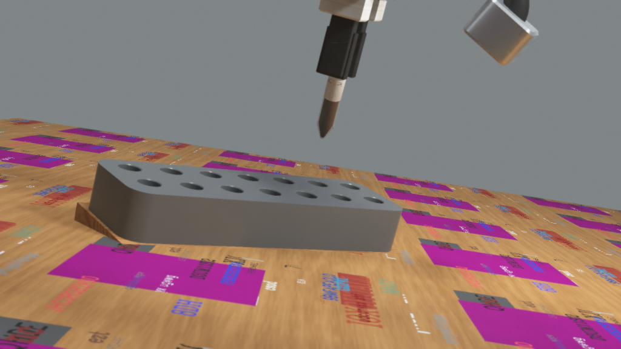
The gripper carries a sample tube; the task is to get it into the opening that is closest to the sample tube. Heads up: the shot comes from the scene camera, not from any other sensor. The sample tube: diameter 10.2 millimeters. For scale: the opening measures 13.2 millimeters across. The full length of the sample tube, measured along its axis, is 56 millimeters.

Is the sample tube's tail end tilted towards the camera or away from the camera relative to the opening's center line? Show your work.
If it were straight, the sample tube would be seen about 80° from end-on
It's seen about 60° from end-on
Its tail end leans 80 - 60 = 20° towards the camera, so its tip points away from the camera
Final answer: Towards

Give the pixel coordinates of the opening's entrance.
(306,194)

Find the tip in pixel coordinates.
(322,137)

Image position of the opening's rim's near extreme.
(305,196)

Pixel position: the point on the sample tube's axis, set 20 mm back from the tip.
(329,109)

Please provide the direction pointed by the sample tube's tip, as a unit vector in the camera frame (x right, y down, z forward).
[-0.20, 0.83, 0.53]

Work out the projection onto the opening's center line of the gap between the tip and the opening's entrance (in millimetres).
35.1

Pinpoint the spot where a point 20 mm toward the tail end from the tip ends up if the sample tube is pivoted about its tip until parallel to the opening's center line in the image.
(330,105)

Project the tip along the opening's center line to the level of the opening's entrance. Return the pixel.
(307,193)
